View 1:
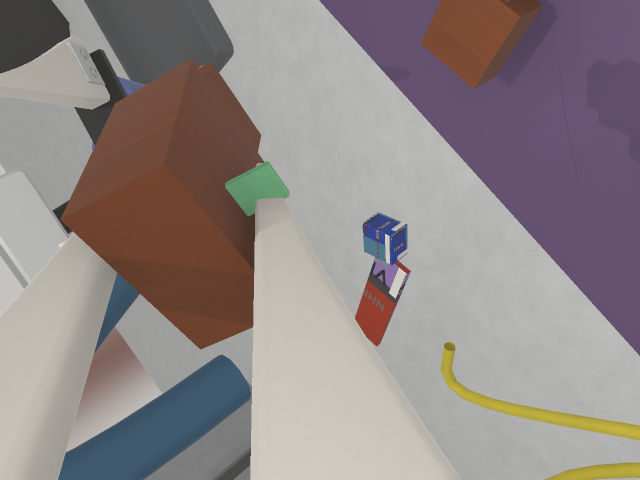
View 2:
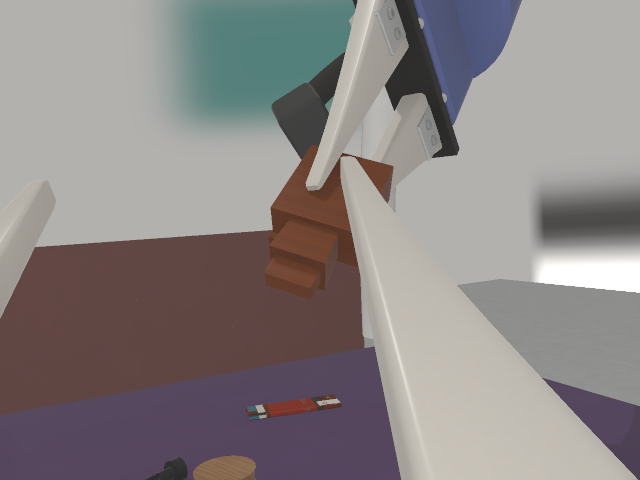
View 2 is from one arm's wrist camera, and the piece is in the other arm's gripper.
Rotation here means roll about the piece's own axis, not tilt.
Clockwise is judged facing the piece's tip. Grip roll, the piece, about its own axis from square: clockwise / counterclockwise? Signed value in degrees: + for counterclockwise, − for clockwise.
-25

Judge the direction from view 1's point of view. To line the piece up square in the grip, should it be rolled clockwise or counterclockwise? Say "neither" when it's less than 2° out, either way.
clockwise

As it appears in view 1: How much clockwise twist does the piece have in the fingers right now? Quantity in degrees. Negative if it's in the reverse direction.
-25

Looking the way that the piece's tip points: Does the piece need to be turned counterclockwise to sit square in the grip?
no
